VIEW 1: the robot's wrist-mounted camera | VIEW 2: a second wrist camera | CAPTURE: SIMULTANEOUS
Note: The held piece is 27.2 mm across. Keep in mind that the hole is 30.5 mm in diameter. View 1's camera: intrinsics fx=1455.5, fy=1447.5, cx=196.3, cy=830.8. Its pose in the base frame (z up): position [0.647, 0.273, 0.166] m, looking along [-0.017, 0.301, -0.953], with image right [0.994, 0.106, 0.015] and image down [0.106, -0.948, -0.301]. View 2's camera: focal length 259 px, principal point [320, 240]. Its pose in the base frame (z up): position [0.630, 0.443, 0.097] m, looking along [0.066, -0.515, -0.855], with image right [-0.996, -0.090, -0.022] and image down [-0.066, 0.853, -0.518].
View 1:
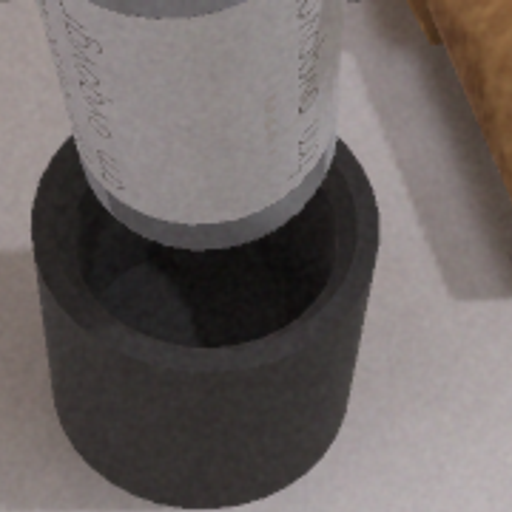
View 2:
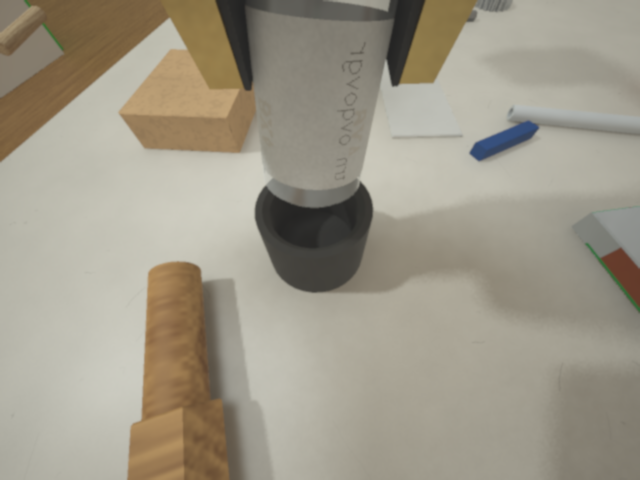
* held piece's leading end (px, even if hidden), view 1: [208, 137]
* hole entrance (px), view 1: [205, 222]
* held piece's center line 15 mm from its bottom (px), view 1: [197, 46]
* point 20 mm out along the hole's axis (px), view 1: [210, 83]
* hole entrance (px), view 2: [313, 205]
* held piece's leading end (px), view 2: [311, 181]
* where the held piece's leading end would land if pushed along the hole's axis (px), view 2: [313, 207]
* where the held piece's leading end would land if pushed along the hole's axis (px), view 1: [205, 217]
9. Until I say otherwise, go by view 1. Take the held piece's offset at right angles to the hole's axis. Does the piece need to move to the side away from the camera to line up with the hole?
No
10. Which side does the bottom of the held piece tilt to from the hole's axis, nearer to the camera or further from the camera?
further
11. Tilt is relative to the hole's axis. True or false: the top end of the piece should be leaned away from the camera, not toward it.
True
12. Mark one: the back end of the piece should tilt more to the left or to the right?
right
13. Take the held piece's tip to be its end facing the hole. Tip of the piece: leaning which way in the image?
Right
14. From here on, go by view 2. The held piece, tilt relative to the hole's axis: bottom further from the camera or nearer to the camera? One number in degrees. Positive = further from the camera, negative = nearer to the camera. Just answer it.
-11
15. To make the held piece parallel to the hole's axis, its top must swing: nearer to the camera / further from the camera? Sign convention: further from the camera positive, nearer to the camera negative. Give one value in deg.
-11
